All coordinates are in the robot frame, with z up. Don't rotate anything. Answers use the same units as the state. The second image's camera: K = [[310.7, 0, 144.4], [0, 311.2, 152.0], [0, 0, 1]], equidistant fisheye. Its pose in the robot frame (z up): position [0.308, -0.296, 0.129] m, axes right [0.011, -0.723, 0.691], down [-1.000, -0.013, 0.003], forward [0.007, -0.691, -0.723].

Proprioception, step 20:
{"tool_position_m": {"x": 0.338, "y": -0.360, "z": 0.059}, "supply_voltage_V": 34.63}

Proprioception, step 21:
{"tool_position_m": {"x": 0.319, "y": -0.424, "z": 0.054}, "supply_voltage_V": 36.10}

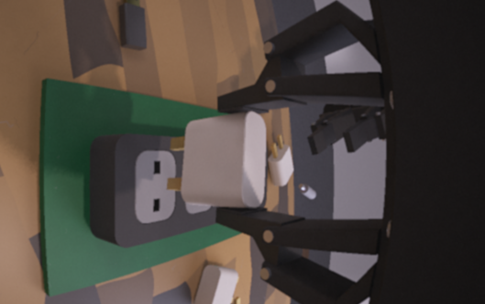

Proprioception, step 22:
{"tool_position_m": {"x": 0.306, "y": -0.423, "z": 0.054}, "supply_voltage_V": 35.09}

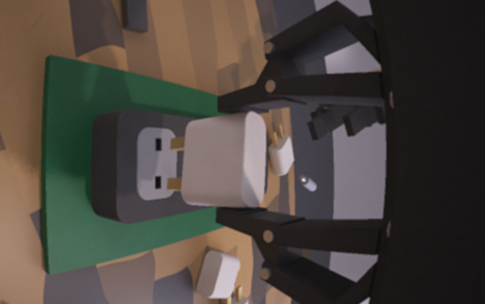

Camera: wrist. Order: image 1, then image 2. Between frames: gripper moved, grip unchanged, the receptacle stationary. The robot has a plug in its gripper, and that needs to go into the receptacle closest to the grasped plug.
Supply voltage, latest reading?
35.09 V
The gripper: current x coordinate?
0.306
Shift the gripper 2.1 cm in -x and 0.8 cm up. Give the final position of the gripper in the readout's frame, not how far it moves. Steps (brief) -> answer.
Now at {"x": 0.306, "y": -0.423, "z": 0.054}
Move by {"x": -0.021, "y": 0.000, "z": 0.008}
x: 0.306 - 0.021 = 0.285
y: -0.423 + 0.000 = -0.423
z: 0.054 + 0.008 = 0.062
Final answer: {"x": 0.285, "y": -0.423, "z": 0.062}
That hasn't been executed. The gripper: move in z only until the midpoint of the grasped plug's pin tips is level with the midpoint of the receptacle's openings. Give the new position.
{"x": 0.306, "y": -0.423, "z": 0.042}
